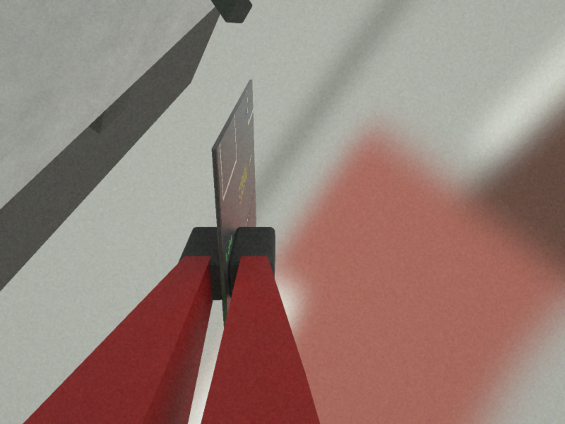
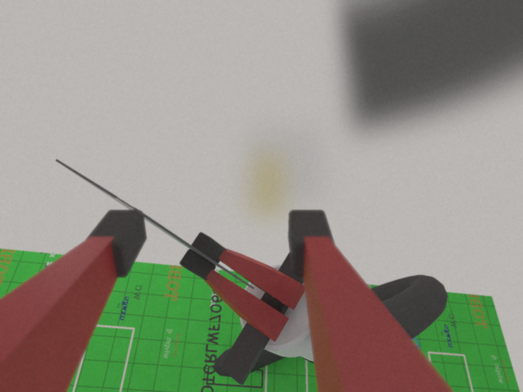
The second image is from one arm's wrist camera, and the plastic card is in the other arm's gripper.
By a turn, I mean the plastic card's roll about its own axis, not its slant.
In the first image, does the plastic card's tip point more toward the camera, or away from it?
Away

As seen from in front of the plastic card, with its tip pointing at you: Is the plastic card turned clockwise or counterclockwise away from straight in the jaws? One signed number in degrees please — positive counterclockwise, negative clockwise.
0
